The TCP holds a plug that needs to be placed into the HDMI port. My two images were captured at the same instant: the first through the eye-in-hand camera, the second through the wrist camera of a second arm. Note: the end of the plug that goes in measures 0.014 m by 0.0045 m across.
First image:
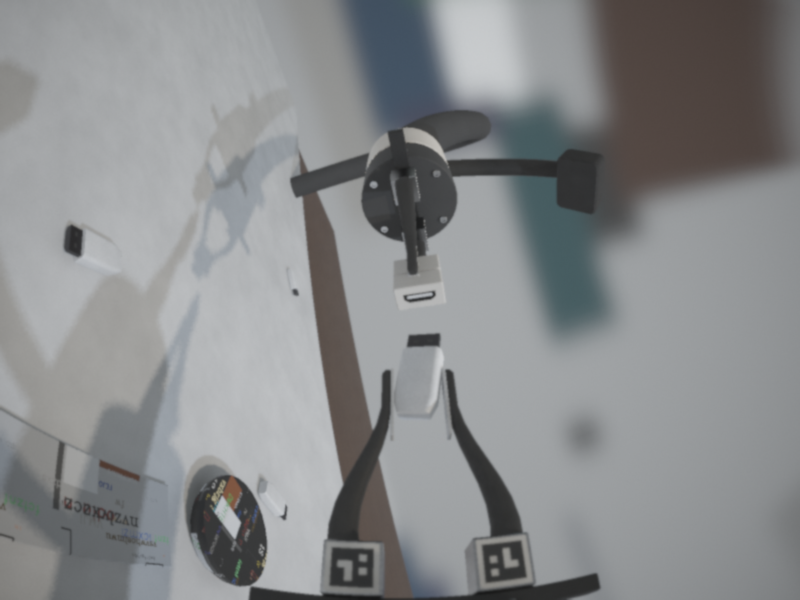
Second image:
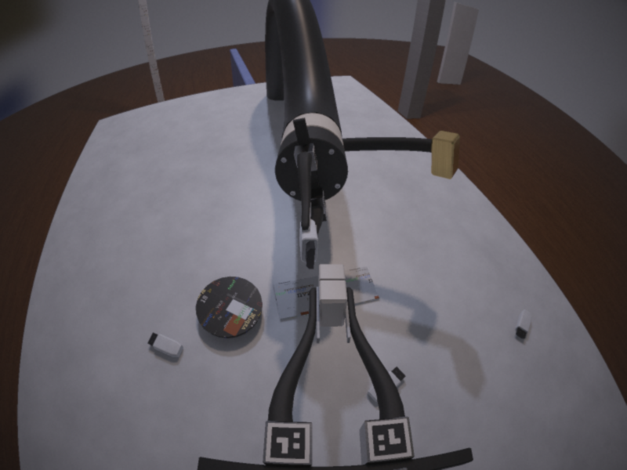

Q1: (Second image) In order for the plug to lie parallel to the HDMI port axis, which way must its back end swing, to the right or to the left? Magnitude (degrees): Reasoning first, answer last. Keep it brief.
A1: Leading end at [310, 259]
30 mm back along its center line: [307, 233]
If it were straight, that would be at [310, 226]
The difference has a component of 3.9 px to the left
At about 1.55 px/mm, that's 3.9 / 1.55 = 2.5 mm
Its back end leans asin(2.5 / 30) = 5° that way, so its leading end points to the right
Answer: 5 deg right
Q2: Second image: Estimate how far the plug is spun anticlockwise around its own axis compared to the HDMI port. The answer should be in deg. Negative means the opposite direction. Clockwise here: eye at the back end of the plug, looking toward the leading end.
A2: 4
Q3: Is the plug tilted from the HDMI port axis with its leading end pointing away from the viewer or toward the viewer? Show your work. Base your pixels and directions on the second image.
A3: Leading end at [310, 259]
30 mm back along its center line: [307, 233]
If it were straight, that would be at [310, 226]
The difference has a component of 6.5 px away from the viewer
At about 1.21 px/mm, that's 6.5 / 1.21 = 5.4 mm
Its back end leans asin(5.4 / 30) = 10° that way, so its leading end points toward the viewer
Answer: Toward
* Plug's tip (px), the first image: [425, 336]
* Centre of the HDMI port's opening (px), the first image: [419, 297]
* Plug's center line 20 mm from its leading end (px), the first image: [419, 375]
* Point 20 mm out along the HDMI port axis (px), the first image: [422, 328]
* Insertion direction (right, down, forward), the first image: [-0.01, -0.64, 0.77]
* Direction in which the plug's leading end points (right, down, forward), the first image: [0.15, -0.71, 0.68]
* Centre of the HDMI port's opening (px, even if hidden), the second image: [330, 278]
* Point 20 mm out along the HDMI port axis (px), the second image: [329, 252]
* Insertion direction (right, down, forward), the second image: [0.00, 0.64, -0.77]
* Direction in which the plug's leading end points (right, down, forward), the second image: [0.08, 0.49, -0.87]
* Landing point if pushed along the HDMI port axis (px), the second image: [310, 278]
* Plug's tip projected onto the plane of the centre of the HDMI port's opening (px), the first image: [423, 314]
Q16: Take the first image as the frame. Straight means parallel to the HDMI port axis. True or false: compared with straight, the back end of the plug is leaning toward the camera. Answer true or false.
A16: false
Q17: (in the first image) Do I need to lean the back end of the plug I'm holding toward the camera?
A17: Yes.
